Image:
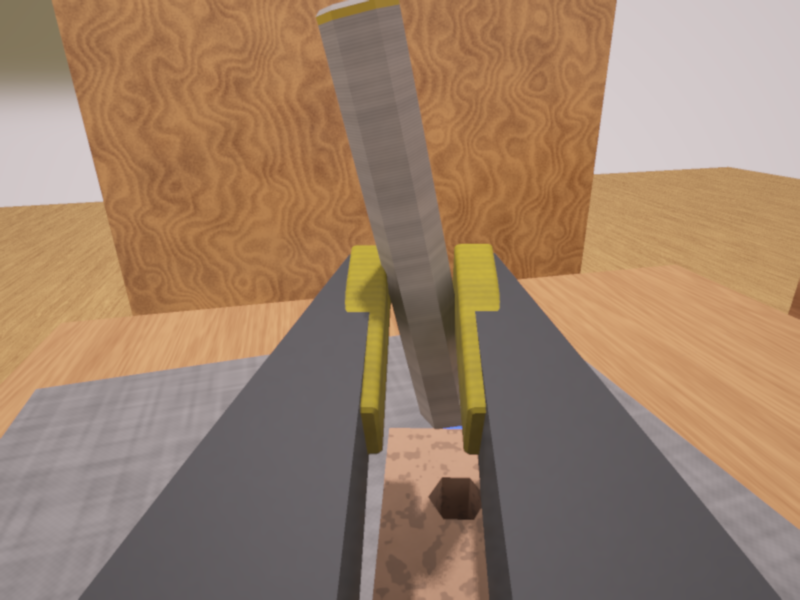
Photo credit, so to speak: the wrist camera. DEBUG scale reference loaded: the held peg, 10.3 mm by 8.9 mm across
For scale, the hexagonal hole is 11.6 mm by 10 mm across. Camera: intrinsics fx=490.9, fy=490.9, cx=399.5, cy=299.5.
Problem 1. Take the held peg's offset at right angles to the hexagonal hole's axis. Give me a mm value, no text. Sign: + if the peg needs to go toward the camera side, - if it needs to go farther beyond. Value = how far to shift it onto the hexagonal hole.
3
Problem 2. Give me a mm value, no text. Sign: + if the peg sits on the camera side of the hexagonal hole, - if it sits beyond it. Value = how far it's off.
-3
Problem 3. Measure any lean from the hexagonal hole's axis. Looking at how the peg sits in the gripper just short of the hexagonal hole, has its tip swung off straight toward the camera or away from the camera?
Its tip has swung 2° away from the camera.
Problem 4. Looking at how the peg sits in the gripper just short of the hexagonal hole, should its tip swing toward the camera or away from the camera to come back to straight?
Its tip should swing 2° toward the camera.
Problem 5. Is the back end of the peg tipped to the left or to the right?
left
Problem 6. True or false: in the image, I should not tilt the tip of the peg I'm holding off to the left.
False
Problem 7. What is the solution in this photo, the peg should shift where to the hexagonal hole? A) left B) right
B
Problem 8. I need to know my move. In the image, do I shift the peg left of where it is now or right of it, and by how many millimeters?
Right of it, 2 mm
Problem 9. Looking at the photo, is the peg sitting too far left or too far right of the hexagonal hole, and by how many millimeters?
Too far left, 2 mm
